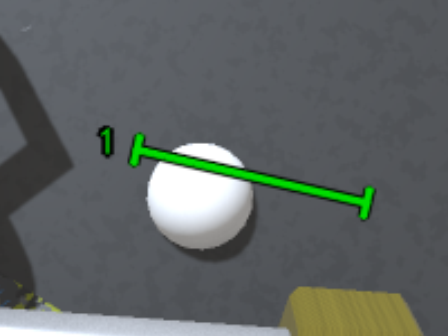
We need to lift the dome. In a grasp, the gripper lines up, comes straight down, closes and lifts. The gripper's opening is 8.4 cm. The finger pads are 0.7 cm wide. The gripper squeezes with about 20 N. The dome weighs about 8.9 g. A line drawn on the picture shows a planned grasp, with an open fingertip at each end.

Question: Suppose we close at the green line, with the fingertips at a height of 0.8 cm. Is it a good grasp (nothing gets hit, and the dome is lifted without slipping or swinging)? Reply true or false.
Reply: false
